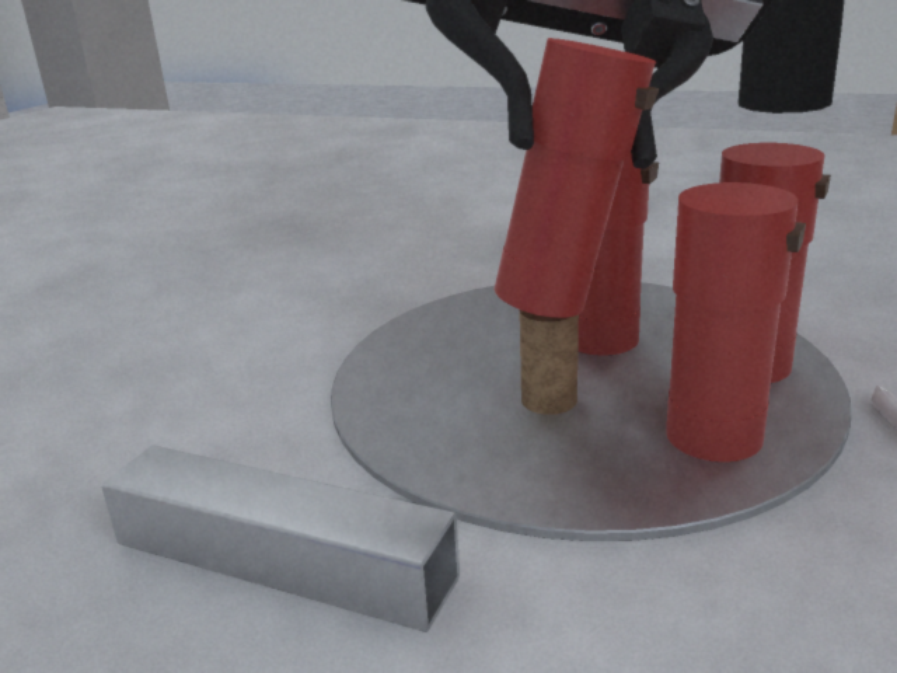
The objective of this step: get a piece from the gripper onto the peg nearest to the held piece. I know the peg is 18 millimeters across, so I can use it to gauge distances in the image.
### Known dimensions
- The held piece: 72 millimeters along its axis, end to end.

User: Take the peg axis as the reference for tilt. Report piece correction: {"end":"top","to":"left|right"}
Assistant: {"end":"top","to":"left"}
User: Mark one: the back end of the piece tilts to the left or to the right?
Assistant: right
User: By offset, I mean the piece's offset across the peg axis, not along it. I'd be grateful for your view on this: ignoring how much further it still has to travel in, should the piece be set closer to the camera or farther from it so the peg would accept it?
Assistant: farther
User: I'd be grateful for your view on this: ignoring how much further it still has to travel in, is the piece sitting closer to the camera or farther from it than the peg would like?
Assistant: closer
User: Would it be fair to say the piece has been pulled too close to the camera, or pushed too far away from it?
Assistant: pulled
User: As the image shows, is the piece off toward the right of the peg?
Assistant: No
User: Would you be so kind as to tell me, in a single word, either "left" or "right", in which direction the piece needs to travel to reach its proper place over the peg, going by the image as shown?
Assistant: right
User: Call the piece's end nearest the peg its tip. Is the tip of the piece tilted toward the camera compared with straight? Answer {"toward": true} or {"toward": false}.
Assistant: {"toward": true}
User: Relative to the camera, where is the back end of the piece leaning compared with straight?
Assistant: Away from the camera
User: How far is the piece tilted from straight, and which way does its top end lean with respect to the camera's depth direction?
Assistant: 2.6 degrees, top end away from the camera
